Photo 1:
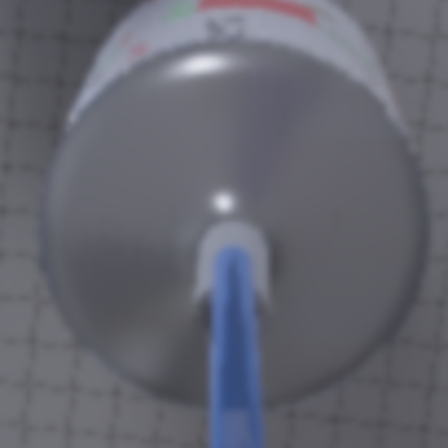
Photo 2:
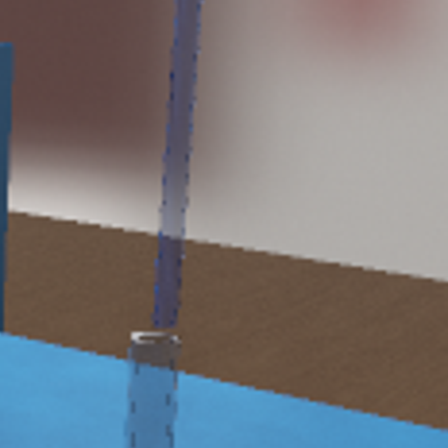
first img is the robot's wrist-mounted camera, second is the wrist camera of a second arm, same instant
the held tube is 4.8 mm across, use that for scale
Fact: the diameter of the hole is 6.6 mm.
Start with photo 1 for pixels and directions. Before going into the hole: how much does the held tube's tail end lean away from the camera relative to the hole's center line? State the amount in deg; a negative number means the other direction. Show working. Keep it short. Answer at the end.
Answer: If it were straight, the held tube would be seen about 15° from end-on
It's seen about 15° from end-on
Its tail end leans 15 - 15 = 0°
=> 0
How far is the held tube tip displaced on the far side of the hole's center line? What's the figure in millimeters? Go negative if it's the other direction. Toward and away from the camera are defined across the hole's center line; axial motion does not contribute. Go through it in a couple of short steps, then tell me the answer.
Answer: Photo 1: tip at (232, 264), hole at (231, 317)
Photo 2: tip at (164, 325), hole at (155, 338)
Let g be the gap along the axis, d the offset away from photo 1's camera, and s the offset to the right in photo 1
s ≈ -0.1 mm
In photo 1 it looks -6.4 mm out along the axis: 0.28 g + 0.96 d = -6.4
In photo 2 it looks 2.6 mm out along the axis: 0.97 g - 0.24 d - 0.06 s = 2.6
Solving: g = 1.0 mm, d = -6.9 mm
=> -6.9
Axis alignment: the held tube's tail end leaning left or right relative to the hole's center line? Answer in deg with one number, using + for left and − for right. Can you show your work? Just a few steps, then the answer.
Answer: Tip at (232, 264)
50 mm back along its center line: (236, 397)
If it were straight, that would be at (228, 398)
The difference has a component of 8.2 px right
At about 10.43 px/mm, that's 8.2 / 10.43 = 0.8 mm
Its tail end leans asin(0.8 / 50) = 1° that way, so its tip points left
=> -1
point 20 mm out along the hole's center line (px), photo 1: (229, 368)
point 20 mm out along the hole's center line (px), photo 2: (161, 233)
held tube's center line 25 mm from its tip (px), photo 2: (174, 197)
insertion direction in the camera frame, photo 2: [-0.05, 0.98, 0.17]
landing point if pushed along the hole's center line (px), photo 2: (164, 330)
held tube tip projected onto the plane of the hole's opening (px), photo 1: (232, 262)
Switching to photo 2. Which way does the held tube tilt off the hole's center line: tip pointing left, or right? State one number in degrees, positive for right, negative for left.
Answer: -1
